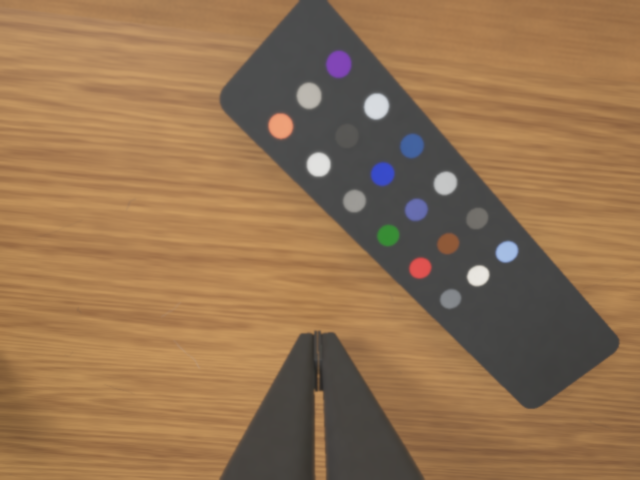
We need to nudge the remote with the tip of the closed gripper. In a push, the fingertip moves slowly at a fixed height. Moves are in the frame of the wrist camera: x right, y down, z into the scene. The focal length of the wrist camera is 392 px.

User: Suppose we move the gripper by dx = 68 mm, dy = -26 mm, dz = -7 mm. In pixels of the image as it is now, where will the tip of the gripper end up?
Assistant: (510, 275)

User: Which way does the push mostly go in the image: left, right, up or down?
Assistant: right

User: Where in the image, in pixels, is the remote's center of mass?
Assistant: (432, 228)

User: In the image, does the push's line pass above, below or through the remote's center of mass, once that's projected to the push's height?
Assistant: Below it

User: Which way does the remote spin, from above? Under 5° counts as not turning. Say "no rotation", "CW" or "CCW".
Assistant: CCW

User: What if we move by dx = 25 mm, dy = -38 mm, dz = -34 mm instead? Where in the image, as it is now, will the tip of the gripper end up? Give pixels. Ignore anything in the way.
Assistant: (406, 241)

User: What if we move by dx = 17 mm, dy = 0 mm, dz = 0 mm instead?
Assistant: (363, 345)

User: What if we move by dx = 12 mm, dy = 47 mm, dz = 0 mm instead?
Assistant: (351, 471)
